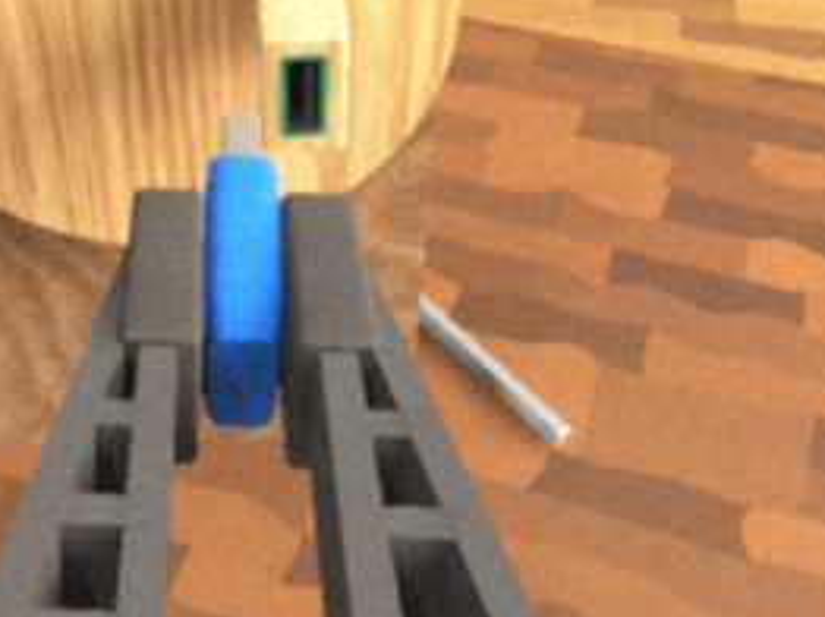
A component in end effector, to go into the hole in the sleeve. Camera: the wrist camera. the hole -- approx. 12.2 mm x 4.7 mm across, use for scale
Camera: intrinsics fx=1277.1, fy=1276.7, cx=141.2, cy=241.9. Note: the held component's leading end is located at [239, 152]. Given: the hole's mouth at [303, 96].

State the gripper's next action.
Swing the component's back end 8° away from the viewer, pivoting on its tip. Turn it 5° anticlockwise, as seen from its back end. Shift the component 8.8 mm to the right. Then slide it straight in.

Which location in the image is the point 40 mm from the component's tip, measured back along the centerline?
[241, 353]

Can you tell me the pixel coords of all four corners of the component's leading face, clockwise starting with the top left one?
[223, 111], [259, 112], [253, 191], [219, 190]

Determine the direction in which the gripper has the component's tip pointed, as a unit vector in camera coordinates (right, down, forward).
[0.06, -0.58, 0.81]

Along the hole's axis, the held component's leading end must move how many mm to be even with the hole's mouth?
11.4 mm

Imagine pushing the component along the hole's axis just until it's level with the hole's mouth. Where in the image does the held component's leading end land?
[238, 98]

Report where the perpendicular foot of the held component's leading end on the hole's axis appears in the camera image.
[307, 150]

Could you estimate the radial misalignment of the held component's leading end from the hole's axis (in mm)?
8.8 mm
